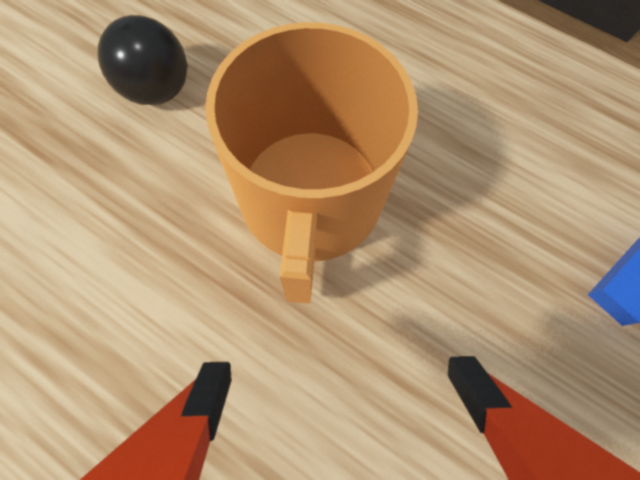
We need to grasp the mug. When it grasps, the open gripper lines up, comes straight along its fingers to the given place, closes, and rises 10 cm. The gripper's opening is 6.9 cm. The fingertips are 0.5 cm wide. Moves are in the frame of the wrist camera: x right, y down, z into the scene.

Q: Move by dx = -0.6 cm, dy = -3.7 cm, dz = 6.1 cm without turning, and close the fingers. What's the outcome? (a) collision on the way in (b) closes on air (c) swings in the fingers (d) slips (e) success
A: e
